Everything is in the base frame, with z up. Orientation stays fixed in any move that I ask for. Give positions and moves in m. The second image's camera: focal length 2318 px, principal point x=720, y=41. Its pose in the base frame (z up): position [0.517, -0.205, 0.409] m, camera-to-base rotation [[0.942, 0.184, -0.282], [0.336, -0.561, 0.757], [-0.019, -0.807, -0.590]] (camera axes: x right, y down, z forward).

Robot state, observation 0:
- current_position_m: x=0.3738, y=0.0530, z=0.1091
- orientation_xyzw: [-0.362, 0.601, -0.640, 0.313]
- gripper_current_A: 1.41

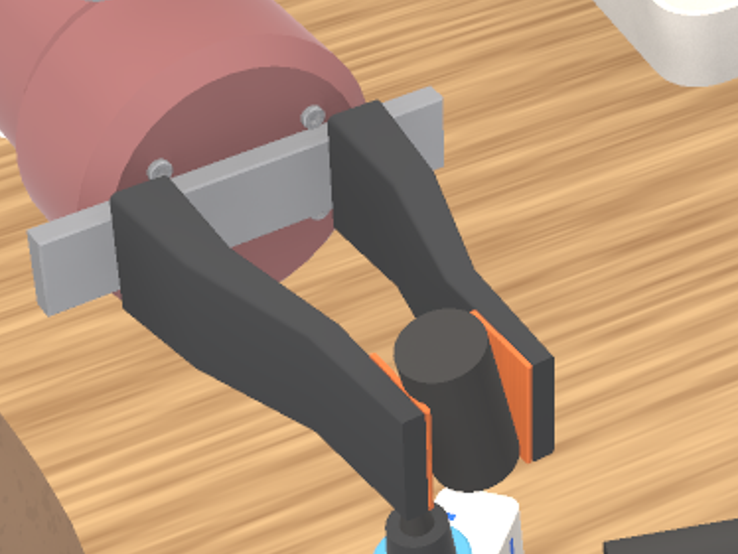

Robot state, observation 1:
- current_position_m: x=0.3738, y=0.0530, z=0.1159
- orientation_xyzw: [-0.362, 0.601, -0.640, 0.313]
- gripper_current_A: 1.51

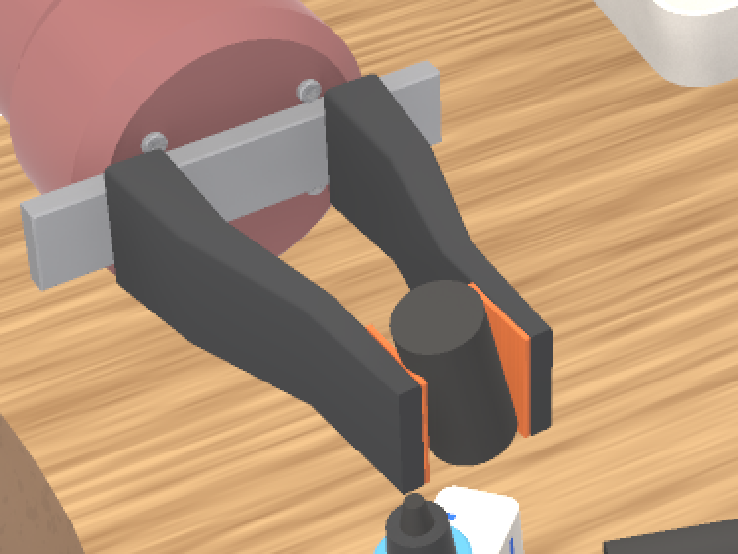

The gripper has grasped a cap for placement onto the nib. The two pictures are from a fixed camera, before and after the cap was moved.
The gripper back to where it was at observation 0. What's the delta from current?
x=0.0000, y=0.0000, z=-0.0068
